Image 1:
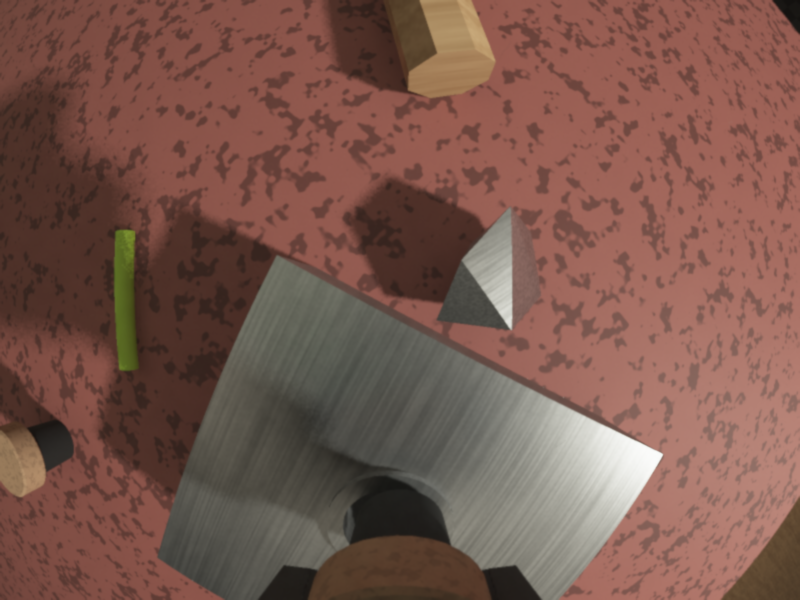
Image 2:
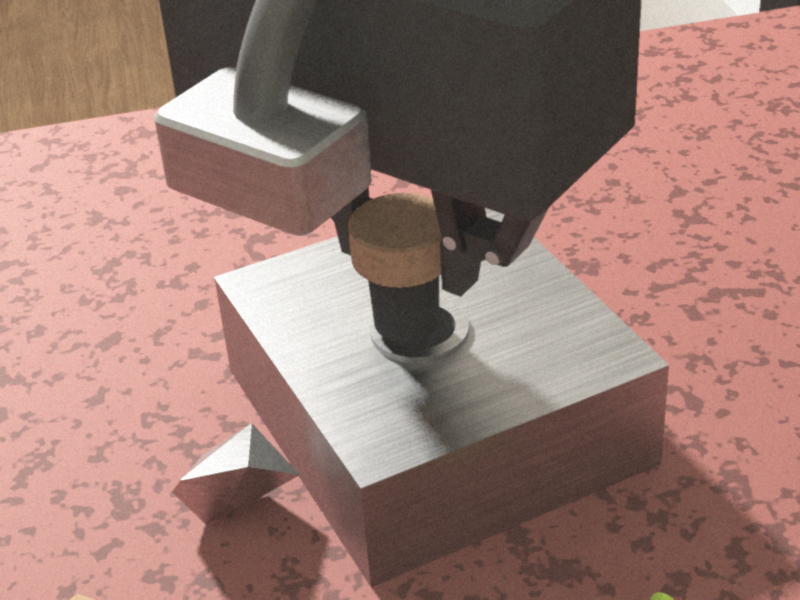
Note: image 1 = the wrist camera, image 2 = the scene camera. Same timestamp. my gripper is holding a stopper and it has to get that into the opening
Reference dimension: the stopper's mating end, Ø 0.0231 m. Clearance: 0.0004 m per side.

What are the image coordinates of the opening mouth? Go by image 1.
(389, 529)
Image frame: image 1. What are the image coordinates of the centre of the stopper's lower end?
(400, 525)
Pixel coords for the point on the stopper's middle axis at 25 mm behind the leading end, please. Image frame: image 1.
(399, 594)
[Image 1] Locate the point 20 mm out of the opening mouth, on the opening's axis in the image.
(387, 579)
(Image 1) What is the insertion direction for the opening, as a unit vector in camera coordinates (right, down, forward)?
[0.00, 0.00, 1.00]
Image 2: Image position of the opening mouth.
(419, 325)
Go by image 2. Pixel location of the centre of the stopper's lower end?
(406, 321)
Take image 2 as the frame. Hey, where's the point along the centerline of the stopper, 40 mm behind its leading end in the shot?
(400, 220)
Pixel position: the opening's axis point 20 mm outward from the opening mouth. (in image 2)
(416, 277)
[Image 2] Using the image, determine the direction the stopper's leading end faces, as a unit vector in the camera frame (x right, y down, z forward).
[0.05, 0.79, 0.61]
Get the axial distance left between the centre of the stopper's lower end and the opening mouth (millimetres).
3.0 mm
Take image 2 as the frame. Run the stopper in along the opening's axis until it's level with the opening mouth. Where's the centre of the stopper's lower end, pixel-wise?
(407, 328)
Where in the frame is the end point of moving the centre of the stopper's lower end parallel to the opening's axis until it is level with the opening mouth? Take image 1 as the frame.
(400, 519)
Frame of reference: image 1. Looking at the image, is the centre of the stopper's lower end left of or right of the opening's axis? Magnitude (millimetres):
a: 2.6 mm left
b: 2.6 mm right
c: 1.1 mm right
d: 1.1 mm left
b
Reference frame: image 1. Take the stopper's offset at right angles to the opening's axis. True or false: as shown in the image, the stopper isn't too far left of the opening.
True
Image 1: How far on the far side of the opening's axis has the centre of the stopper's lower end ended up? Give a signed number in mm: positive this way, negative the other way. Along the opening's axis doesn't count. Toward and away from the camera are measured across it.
-3.3
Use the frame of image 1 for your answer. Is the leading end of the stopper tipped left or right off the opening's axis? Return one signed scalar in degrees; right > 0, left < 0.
0
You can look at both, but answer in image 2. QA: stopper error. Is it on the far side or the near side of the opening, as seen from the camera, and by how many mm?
Near side, 1.0 mm
